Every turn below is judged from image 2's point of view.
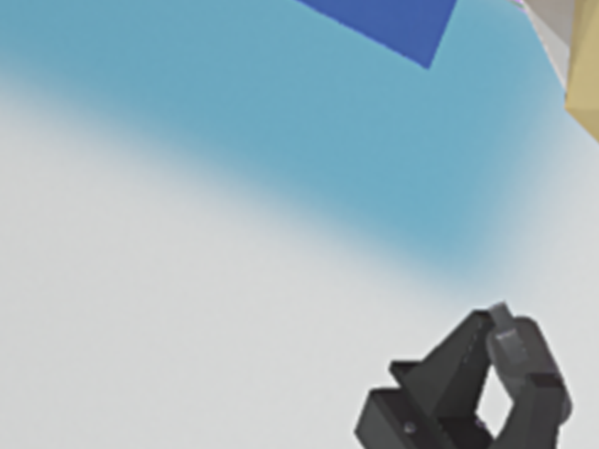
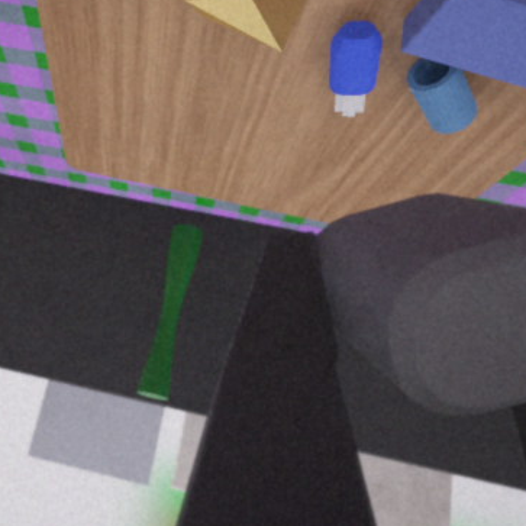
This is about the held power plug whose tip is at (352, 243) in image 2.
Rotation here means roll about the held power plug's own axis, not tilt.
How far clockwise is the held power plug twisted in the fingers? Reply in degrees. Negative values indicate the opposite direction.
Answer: -16
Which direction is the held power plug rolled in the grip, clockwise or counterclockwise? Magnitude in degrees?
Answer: 16 deg counterclockwise
